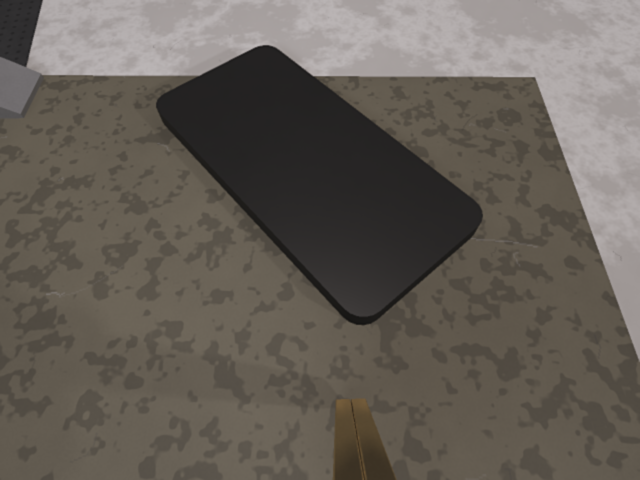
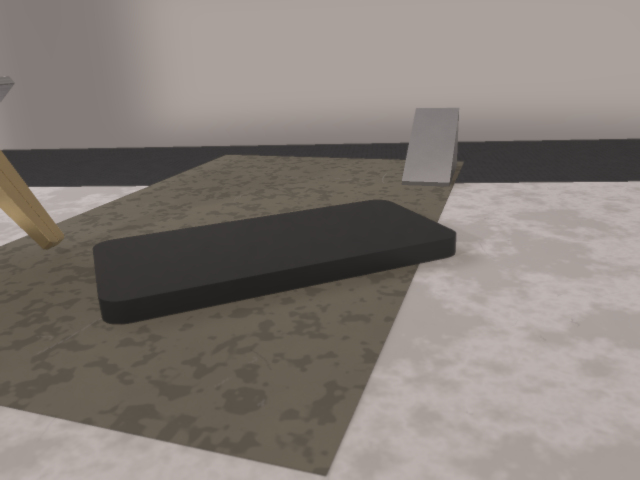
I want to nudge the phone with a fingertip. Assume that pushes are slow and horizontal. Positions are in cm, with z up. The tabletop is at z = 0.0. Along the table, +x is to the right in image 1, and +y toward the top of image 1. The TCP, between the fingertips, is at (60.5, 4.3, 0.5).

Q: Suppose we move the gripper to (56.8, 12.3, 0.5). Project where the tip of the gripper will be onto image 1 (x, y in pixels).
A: (262, 219)

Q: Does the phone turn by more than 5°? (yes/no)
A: no
